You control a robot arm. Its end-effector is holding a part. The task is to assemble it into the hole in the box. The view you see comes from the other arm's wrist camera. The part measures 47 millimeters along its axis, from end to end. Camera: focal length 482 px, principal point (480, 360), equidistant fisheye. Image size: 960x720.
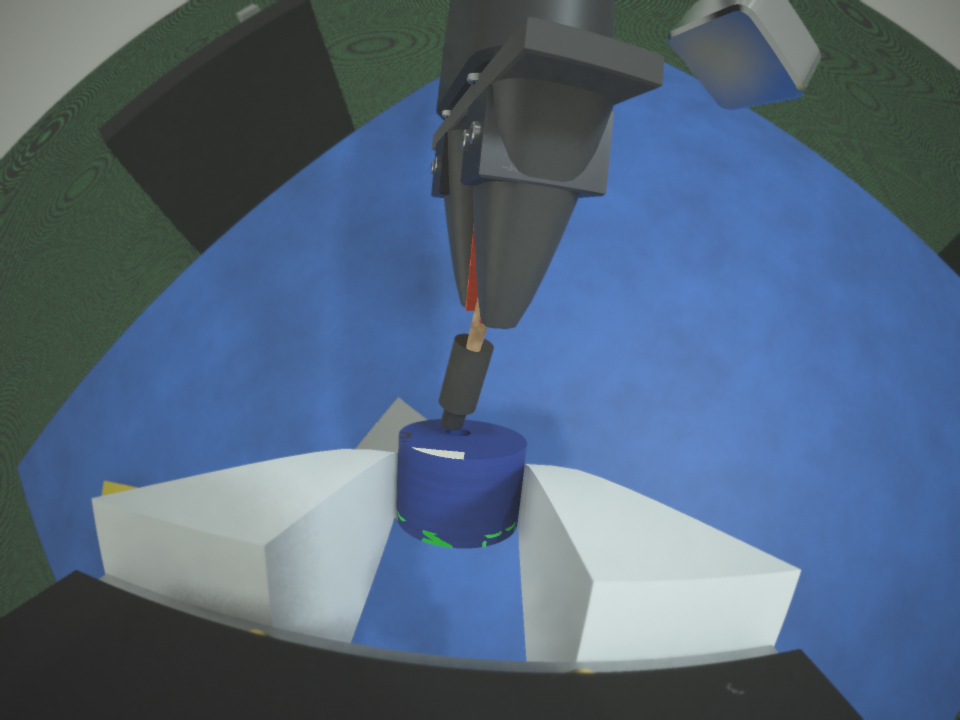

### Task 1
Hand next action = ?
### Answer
Swing the part's rear end 10° left and 17° to the far side, pivoting on its tip. Move the part 2 mm right and 3 mm to the far side. Then push it straight in.
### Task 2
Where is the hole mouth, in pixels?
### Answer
(458, 432)
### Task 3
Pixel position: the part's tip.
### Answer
(451, 423)
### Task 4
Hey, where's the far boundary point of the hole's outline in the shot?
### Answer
(458, 428)
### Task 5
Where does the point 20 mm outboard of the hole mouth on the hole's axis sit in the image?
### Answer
(463, 363)
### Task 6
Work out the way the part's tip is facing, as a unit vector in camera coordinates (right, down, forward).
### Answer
[-0.25, 0.87, 0.41]
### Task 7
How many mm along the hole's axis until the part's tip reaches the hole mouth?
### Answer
3 mm
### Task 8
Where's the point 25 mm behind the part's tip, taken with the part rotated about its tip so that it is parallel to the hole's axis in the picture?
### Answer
(458, 334)
